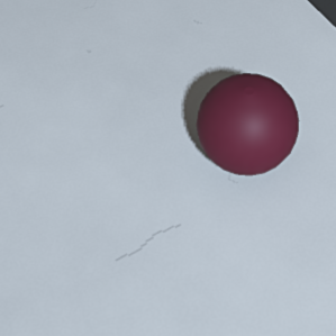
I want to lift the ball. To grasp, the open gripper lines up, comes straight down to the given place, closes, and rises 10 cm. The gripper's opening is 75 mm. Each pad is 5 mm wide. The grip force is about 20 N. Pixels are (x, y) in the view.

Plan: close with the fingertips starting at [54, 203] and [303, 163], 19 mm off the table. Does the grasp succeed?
No.
